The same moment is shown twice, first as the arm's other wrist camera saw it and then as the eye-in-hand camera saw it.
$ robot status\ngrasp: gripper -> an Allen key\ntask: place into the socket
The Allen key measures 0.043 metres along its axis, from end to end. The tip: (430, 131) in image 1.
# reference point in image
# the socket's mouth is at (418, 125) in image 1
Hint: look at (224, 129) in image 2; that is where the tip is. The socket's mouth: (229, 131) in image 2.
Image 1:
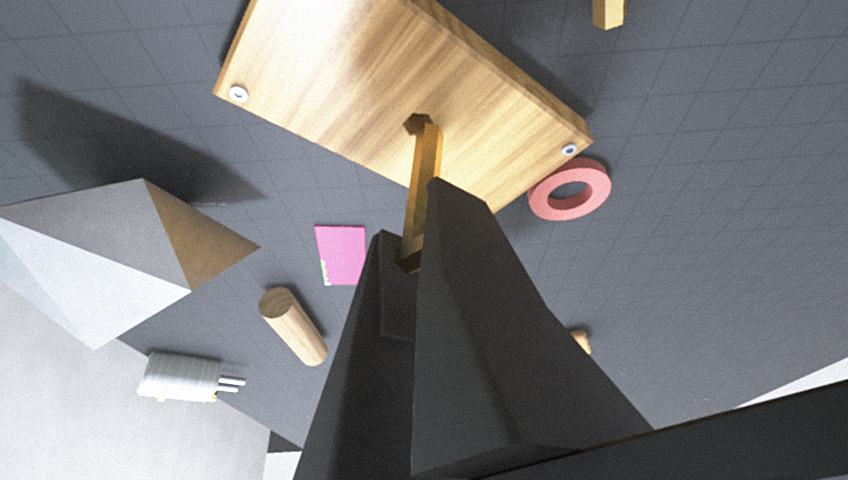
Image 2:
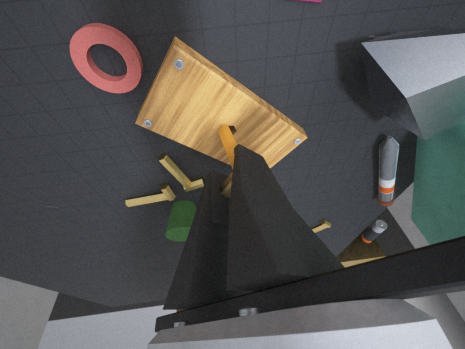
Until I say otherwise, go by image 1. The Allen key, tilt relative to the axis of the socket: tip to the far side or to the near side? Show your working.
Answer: Tip at (430, 131)
30 mm back along its center line: (420, 221)
If it were straight, that would be at (437, 214)
The difference has a component of 8.2 px to the far side
At about 2.49 px/mm, that's 8.2 / 2.49 = 3.3 mm
Its tail end leans asin(3.3 / 30) = 6° that way, so its tip points to the near side
So: near side
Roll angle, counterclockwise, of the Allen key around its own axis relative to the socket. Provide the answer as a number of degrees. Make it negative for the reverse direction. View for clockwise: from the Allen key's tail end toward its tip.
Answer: 0
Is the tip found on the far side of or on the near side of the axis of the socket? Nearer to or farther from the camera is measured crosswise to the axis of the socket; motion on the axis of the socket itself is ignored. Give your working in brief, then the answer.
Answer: Image 1: tip at (430, 131), socket at (418, 125)
Image 2: tip at (224, 129), socket at (229, 131)
Let g be the gap along the axis, d the offset away from image 1's camera, and s the offset to the right in image 1
s ≈ 3.2 mm
In image 1 it looks 1.9 mm out along the axis: 0.64 g + 0.77 d - 0.02 s = 1.9
In image 2 it looks -1.2 mm out along the axis: 0.62 g - 0.78 d - 0.04 s = -1.2
Solving: g = 0.7 mm, d = 1.9 mm
So: far side
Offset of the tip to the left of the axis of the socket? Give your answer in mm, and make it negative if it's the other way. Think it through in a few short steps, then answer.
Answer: Tip at (430, 131), socket at (418, 125)
Gap along the axis ≈ 0.8 mm
Pushed straight in, it lands at (430, 129)
Its miss has a component of 11.4 px right
Scale that way ≈ 3.53 px/mm
Offset = 11.4 / 3.53 = 3.2 mm
So: -3.2
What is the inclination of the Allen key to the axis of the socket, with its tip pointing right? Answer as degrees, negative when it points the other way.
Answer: 8
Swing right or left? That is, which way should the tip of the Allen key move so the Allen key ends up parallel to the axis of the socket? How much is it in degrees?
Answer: 8 deg left
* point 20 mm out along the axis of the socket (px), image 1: (421, 177)
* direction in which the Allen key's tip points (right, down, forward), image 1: [0.10, -0.88, 0.47]
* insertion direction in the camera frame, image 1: [-0.04, -0.82, 0.58]
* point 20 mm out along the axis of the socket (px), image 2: (233, 153)
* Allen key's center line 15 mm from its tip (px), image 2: (229, 143)
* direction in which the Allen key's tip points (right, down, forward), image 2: [-0.25, -0.66, 0.71]
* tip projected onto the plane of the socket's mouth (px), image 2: (223, 129)
